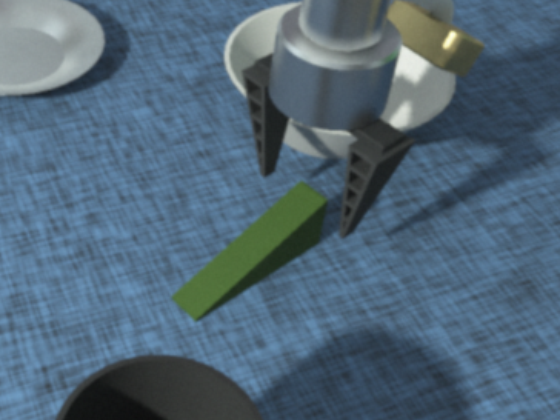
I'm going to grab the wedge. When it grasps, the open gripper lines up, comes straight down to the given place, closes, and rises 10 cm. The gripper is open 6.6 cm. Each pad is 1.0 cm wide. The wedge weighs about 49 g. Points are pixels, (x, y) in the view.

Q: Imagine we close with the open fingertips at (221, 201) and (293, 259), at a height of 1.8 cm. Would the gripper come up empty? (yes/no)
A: no
